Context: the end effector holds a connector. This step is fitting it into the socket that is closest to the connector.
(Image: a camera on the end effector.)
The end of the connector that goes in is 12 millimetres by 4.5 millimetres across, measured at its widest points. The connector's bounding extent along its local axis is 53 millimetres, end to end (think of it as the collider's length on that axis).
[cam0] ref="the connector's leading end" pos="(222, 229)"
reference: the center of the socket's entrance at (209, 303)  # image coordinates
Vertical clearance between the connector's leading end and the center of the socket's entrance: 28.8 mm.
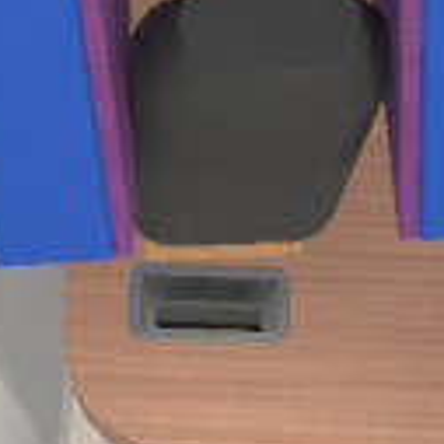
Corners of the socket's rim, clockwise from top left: (141, 274), (278, 279), (277, 332), (139, 327)
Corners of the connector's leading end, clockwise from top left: (143, 204), (297, 197), (301, 254), (146, 261)
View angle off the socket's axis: 10 degrees
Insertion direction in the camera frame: [0.02, 0.33, 0.95]
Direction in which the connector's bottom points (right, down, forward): [-0.03, 0.33, 0.94]
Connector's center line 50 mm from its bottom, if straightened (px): (226, 42)
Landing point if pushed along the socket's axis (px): (221, 298)
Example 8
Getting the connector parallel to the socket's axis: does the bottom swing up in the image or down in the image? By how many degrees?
0 degrees
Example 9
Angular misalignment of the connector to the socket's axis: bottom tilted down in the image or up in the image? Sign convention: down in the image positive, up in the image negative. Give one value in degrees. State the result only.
0
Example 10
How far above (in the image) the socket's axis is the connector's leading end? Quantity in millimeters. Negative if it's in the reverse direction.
0.5
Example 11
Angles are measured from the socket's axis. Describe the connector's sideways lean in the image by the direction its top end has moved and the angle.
Right, 3°
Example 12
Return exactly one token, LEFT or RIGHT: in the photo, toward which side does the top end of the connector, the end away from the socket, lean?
RIGHT
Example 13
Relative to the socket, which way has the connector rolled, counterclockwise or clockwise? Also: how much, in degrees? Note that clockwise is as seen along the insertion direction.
Counterclockwise, 5 degrees
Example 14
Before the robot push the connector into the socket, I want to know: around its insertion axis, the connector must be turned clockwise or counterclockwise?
Clockwise
